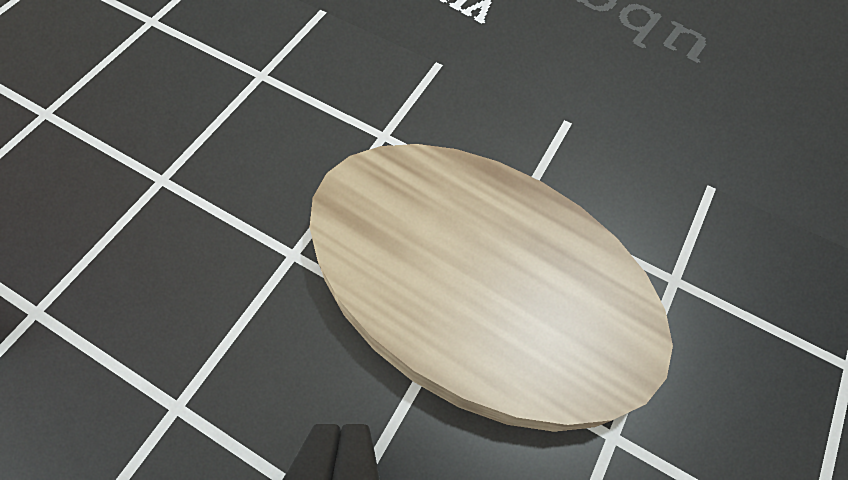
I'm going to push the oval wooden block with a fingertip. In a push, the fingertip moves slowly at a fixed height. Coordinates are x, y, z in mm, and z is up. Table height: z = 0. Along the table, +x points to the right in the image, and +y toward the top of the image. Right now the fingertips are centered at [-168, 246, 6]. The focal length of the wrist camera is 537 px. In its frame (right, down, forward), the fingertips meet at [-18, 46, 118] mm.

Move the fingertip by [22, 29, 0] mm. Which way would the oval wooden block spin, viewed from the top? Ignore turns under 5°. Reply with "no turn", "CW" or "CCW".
no turn

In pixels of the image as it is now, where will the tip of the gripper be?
[441, 325]

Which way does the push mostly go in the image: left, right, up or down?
up

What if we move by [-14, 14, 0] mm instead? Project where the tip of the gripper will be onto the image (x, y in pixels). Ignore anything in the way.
[283, 386]
